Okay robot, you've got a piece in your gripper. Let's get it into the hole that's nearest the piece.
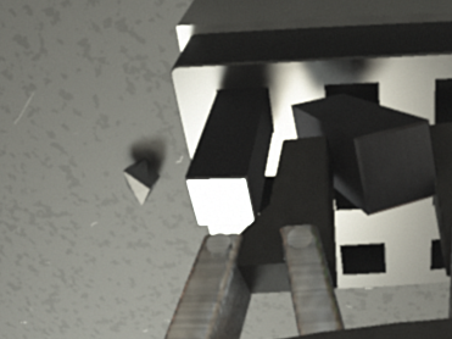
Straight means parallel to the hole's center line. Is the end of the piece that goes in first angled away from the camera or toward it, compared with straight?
away
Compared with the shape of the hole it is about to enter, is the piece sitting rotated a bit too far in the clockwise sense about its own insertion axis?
No
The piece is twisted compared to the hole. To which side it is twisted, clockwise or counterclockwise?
Counterclockwise
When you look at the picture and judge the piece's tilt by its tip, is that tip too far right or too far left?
The tip is too far left.
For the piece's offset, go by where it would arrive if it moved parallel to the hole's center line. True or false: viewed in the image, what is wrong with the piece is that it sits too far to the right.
False
